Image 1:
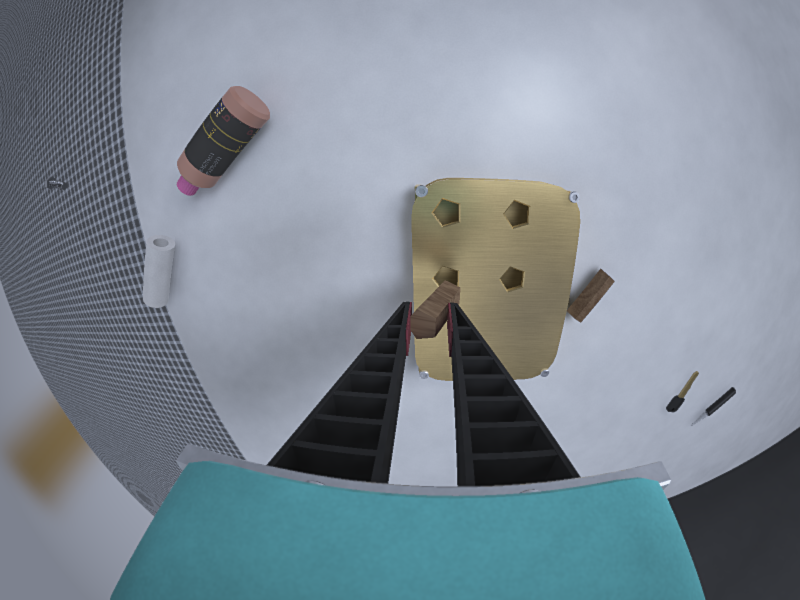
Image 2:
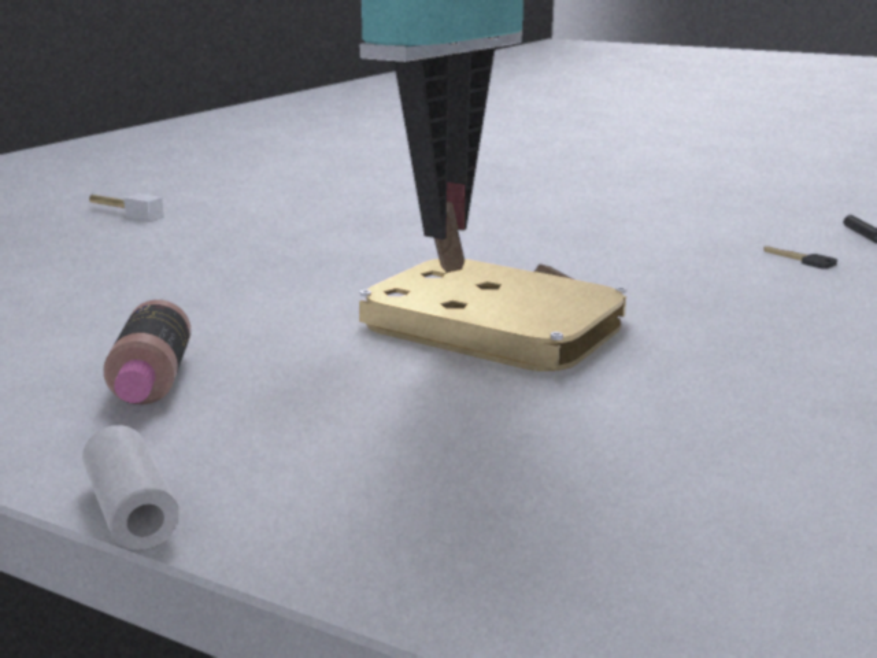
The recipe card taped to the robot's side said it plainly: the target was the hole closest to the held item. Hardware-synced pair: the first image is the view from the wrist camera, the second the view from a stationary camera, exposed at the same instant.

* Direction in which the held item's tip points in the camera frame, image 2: [0.21, 0.78, 0.60]
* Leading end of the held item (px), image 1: (448, 293)
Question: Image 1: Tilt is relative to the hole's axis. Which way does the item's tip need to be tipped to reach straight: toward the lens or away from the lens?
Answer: Toward the lens, by 5°.
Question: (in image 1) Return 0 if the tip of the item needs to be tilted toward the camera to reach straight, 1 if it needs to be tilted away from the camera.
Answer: 0
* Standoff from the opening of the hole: 20.6 mm
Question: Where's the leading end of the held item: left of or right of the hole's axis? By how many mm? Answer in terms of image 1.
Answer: Right, 0.1 mm
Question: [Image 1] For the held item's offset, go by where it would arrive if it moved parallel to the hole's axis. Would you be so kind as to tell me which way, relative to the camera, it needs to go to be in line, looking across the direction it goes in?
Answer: Away from the camera
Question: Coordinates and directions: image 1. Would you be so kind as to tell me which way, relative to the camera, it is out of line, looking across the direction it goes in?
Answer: Toward the camera
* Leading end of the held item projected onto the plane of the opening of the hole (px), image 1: (446, 277)
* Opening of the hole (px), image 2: (454, 304)
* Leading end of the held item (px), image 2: (453, 265)
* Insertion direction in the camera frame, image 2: [-0.01, 0.93, 0.37]
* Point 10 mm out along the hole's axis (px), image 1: (447, 286)
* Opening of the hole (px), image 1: (446, 279)
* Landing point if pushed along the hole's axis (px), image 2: (452, 304)
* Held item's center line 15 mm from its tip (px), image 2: (447, 240)
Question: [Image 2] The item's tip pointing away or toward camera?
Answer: away
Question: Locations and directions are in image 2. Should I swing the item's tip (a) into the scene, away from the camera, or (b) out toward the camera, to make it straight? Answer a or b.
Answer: b
